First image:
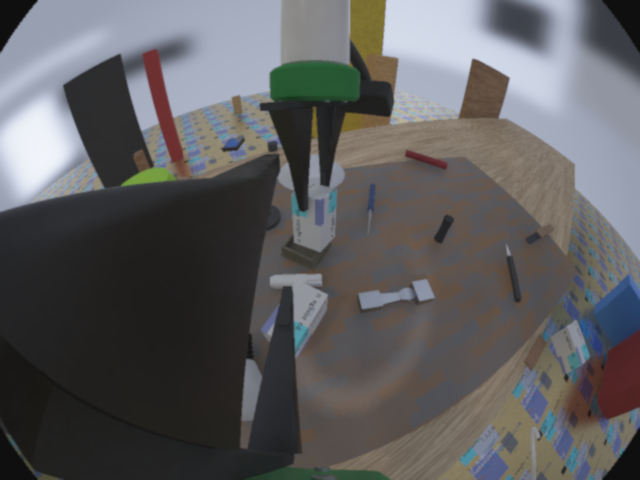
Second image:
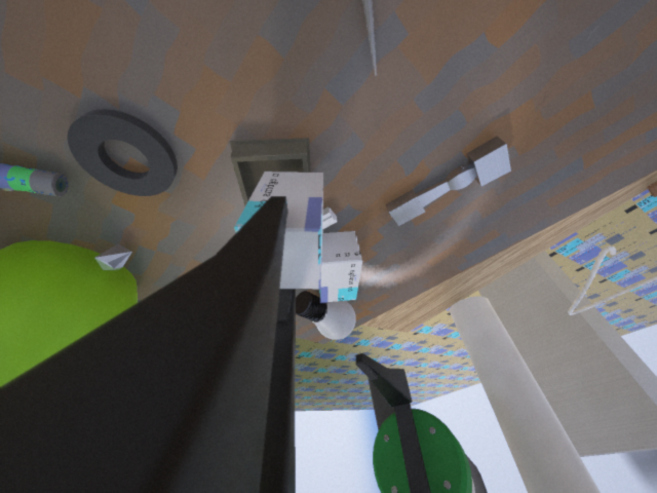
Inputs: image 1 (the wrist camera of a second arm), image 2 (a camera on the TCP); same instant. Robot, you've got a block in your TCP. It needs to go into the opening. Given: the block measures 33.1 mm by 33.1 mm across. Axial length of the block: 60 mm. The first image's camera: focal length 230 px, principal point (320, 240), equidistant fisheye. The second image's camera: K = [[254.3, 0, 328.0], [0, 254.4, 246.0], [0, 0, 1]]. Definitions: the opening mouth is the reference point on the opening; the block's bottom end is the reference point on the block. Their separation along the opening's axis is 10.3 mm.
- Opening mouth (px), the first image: (306, 241)
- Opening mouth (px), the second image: (274, 187)
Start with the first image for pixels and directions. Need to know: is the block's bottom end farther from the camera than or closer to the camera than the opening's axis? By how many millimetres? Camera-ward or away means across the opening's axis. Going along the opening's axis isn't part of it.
Closer, 8 mm
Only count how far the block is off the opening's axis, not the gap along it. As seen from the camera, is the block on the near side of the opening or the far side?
near
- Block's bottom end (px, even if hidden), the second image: (295, 198)
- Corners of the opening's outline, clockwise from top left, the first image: (301, 226), (327, 236), (311, 258), (284, 246)
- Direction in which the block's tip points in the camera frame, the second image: [0.00, -0.60, 0.80]
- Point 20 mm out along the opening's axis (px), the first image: (305, 229)
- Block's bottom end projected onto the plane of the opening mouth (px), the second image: (295, 188)
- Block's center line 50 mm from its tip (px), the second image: (284, 248)
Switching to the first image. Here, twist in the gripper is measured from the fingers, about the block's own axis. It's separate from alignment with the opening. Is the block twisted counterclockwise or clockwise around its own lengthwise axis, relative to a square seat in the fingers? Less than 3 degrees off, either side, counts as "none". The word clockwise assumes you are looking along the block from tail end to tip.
none
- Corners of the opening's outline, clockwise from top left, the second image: (237, 161), (302, 158), (305, 208), (251, 211)
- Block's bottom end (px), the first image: (314, 240)
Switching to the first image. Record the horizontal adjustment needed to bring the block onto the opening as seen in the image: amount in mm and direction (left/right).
10 mm left
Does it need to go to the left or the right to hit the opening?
left
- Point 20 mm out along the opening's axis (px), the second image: (273, 207)
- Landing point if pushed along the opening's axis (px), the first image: (314, 246)
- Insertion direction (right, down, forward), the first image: [-0.01, 0.67, 0.74]
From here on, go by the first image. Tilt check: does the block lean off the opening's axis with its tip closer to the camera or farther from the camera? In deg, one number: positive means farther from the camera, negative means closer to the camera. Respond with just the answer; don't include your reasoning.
-13
